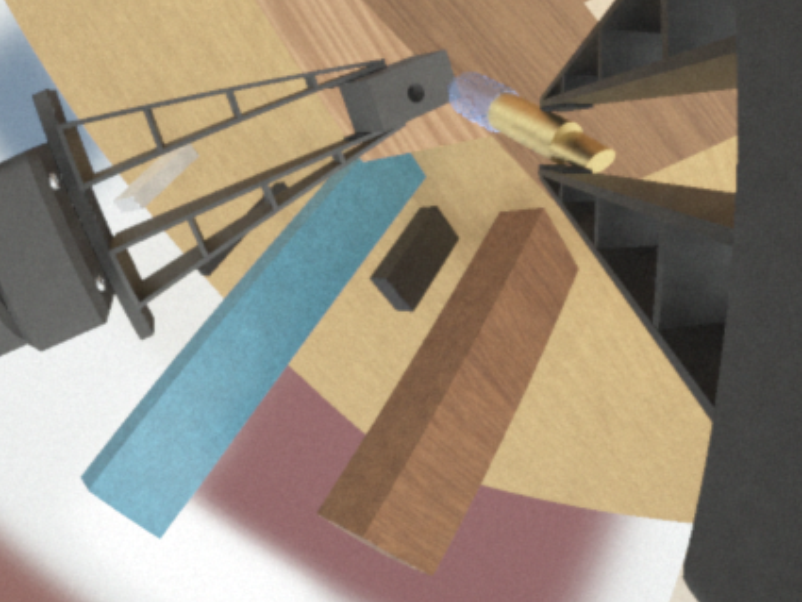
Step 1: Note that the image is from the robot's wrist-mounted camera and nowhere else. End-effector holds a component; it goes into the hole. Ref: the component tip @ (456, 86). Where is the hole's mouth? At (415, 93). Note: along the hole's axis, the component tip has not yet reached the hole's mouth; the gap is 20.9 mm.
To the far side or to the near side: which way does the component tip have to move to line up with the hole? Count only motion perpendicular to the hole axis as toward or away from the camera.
Near side
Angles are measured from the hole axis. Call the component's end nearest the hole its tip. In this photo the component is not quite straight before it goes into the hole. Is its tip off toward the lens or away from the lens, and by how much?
Away from the lens, 4.0°
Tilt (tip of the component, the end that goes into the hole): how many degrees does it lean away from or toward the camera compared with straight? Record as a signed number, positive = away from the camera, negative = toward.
4.0°
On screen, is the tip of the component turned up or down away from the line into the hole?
up
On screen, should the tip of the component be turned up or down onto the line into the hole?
down
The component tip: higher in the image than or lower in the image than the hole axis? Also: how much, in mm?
Higher, 0.8 mm
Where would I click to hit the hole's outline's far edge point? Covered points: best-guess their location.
(424, 92)
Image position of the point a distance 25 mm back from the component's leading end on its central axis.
(503, 110)
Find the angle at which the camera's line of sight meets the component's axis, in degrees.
37.0°
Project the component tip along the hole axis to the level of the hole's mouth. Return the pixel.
(421, 90)
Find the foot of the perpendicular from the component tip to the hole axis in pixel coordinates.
(450, 89)
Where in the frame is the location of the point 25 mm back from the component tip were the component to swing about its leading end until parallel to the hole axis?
(508, 82)
